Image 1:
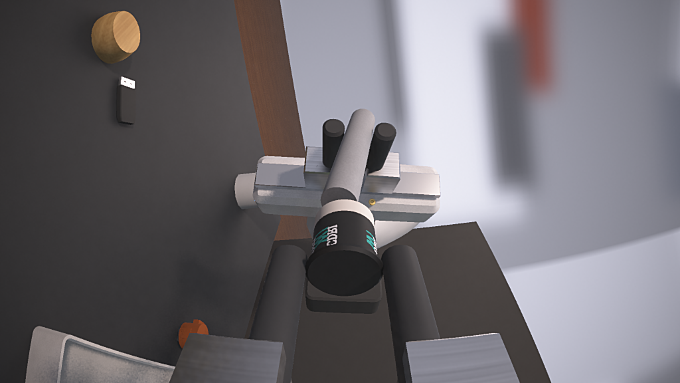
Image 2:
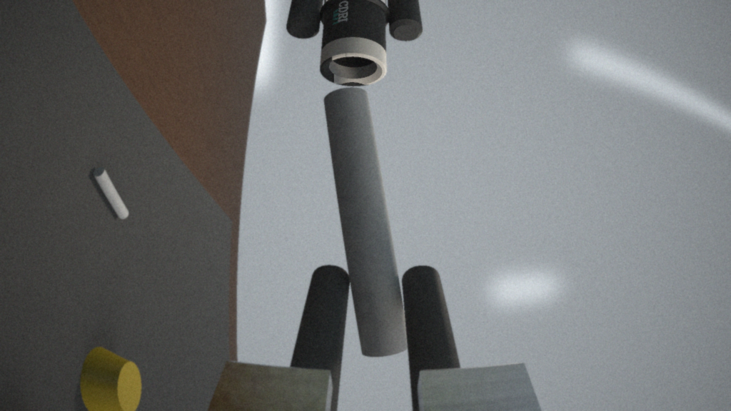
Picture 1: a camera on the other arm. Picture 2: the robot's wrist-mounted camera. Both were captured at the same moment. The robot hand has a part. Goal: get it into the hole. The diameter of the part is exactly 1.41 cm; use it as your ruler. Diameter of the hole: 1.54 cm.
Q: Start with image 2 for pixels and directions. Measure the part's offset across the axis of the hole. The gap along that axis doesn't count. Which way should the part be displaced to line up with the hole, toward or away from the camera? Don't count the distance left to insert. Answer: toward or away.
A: toward
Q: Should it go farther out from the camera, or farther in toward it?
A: Farther in toward the camera, 2.6 mm.
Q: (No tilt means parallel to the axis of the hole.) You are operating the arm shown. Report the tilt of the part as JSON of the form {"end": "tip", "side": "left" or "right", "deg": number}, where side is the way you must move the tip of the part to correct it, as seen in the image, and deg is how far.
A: {"end": "tip", "side": "right", "deg": 9}
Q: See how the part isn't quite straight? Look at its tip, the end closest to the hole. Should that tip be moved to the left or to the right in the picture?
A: Right
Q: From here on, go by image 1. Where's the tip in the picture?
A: [338, 202]
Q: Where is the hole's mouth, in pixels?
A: [344, 222]
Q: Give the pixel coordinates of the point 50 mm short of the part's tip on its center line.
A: [356, 141]
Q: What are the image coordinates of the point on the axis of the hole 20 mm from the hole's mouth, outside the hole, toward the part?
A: [344, 189]
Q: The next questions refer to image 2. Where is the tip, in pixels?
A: [345, 97]
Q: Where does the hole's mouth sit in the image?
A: [353, 71]
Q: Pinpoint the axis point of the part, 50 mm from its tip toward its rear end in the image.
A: [370, 257]
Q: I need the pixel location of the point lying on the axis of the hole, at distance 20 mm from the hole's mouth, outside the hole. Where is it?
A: [351, 129]
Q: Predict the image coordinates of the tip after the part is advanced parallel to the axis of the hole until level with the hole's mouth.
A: [346, 75]
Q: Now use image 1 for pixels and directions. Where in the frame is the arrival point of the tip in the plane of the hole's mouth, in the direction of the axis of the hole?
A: [338, 216]
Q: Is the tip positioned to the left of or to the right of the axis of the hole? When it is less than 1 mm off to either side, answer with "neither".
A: Left
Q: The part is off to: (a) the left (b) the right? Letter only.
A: a
